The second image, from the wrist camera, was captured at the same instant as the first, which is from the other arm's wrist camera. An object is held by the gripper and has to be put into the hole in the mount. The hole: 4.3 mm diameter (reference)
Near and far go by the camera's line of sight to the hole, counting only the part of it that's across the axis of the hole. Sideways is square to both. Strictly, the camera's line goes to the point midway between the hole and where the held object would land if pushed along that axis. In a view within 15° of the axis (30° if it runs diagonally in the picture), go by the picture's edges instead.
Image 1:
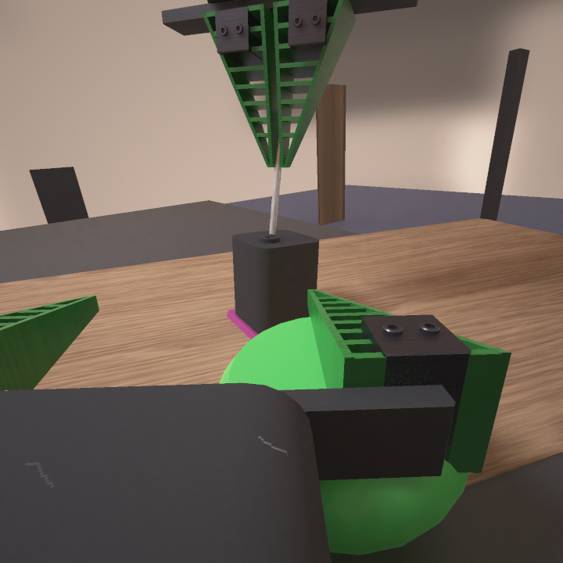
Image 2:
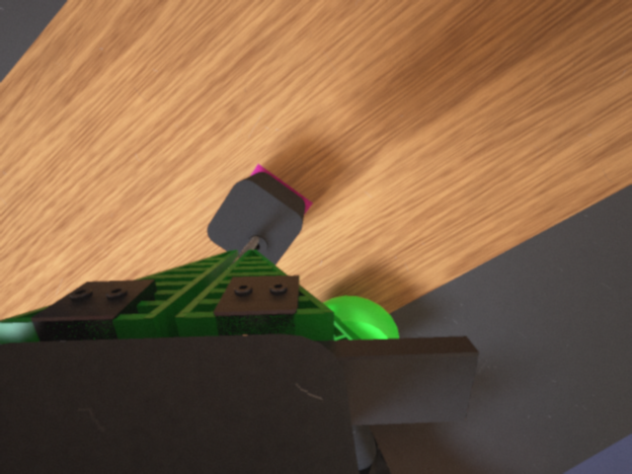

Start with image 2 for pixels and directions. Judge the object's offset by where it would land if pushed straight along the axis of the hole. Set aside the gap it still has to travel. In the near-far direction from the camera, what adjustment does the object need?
Move it farther from the camera.

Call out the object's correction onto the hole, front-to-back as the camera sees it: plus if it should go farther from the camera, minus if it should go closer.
+4.0 mm

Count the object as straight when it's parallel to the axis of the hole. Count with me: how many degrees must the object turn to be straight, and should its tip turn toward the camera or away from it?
7 degrees, toward the camera.

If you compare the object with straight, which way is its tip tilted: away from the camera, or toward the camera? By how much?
Away from the camera, 7 degrees

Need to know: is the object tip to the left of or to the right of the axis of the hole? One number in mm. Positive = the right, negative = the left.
-2.4

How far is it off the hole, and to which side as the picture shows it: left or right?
2.4 mm to the left
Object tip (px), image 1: (272, 235)
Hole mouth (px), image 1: (269, 237)
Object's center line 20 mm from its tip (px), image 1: (275, 200)
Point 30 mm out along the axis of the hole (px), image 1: (268, 183)
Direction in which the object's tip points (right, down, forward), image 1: [-0.09, 0.96, 0.26]
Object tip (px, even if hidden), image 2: (256, 239)
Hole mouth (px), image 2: (256, 246)
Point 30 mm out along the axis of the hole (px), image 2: (244, 267)
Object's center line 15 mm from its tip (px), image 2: (251, 245)
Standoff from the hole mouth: 0.3 mm
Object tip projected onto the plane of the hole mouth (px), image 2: (256, 239)
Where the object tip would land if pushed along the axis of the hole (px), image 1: (272, 235)
